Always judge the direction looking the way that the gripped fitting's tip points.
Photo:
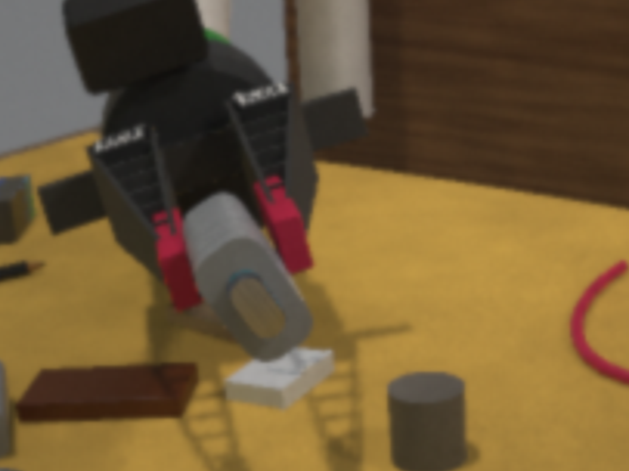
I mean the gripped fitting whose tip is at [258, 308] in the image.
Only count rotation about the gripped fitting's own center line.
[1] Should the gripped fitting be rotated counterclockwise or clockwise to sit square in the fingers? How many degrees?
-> 19 degrees counterclockwise
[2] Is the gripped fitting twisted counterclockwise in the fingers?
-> no
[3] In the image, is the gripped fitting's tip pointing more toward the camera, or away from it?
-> toward
